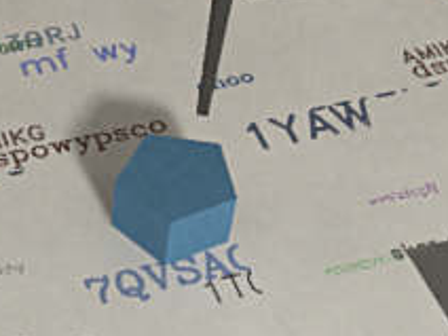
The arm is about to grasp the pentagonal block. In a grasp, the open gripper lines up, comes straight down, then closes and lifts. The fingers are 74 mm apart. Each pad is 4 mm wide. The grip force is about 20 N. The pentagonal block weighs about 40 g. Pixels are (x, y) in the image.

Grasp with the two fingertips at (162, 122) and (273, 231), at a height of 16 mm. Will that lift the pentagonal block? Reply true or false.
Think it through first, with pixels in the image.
Way in: clear.
The fingers overlap it by 11 mm from their tips.
They meet a corner or a slope.
That's too steep for friction to hold.
Answer: false
